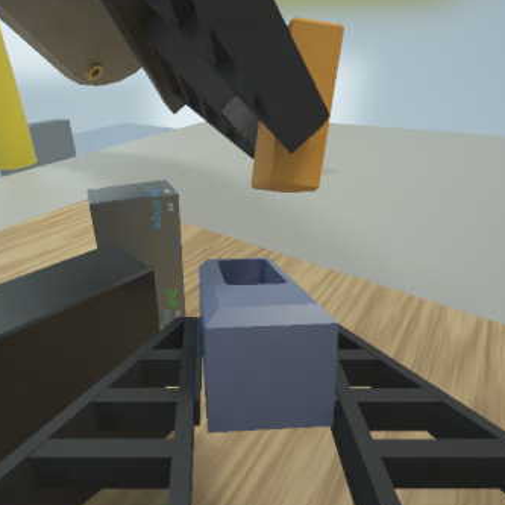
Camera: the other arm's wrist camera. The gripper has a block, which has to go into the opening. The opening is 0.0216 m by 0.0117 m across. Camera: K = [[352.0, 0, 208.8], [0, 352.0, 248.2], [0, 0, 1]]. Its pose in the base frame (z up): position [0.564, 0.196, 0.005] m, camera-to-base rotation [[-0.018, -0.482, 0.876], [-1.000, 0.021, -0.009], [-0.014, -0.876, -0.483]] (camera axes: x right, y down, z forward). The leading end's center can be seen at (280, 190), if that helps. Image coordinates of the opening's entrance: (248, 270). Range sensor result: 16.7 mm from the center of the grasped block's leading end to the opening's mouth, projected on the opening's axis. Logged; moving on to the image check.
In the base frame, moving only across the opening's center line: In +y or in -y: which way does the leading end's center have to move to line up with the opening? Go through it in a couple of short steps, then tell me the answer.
Move right ≈ -6.2 mm, along [-0.15, -0.99, 0.05]
Move away from the camera ≈ 2.2 mm, along [0.94, -0.16, -0.31]
y: -6.2 × -0.99 + 2.2 × -0.16 = 5.8 mm
Answer: +y

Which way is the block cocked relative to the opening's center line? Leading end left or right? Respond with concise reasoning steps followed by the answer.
Leading end at (280, 190)
20 mm back along its center line: (295, 82)
If it were straight, that would be at (282, 79)
The difference has a component of 14.1 px right
At about 5.54 px/mm, that's 14.1 / 5.54 = 2.5 mm
Its tail end leans asin(2.5 / 20) = 7° that way, so its leading end points left
Answer: left

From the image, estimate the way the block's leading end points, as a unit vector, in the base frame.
[-0.35, 0.14, -0.93]

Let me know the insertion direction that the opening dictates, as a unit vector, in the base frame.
[-0.31, 0.00, -0.95]

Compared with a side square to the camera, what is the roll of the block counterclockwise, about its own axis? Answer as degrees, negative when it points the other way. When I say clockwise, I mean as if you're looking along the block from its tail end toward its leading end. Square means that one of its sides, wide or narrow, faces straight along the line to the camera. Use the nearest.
14

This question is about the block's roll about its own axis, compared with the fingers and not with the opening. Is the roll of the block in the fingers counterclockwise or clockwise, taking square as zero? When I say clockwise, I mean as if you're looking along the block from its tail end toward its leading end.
counterclockwise

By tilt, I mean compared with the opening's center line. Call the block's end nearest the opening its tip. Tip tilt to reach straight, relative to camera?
4° away from the camera.

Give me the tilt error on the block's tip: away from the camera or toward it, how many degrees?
Toward the camera, 4°

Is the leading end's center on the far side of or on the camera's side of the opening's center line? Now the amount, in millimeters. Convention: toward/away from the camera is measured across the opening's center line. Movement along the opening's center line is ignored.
2.2 mm to the camera's side

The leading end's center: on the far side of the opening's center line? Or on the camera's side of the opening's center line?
camera's side

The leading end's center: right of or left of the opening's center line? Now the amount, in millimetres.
6.2 mm right

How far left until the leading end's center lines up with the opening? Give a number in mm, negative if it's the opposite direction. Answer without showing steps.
6.2
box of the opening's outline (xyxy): [216, 258, 289, 285]
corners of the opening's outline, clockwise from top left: (216, 260), (264, 258), (289, 283), (225, 285)
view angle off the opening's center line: 76°
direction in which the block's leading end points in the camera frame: [-0.12, 0.98, 0.14]
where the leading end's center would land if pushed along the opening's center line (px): (278, 273)
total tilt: 8°
